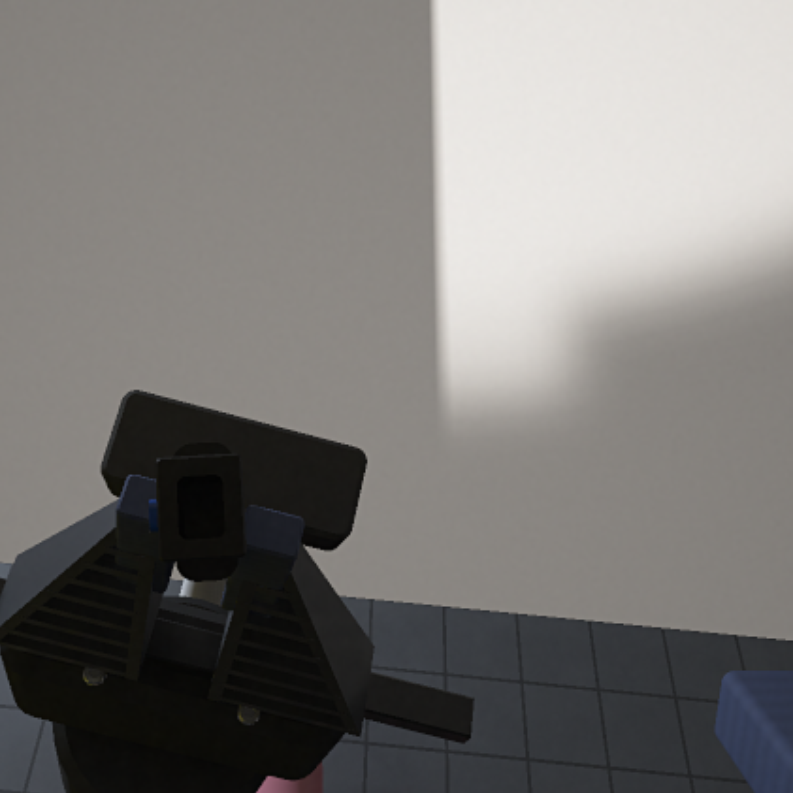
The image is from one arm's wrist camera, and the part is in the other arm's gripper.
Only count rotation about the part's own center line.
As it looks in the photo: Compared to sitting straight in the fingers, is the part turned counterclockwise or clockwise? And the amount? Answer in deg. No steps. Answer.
18° counterclockwise
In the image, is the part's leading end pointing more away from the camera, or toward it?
Toward
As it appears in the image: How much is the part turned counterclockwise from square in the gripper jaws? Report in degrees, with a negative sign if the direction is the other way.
18
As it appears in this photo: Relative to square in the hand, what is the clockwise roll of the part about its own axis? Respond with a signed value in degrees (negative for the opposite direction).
-18
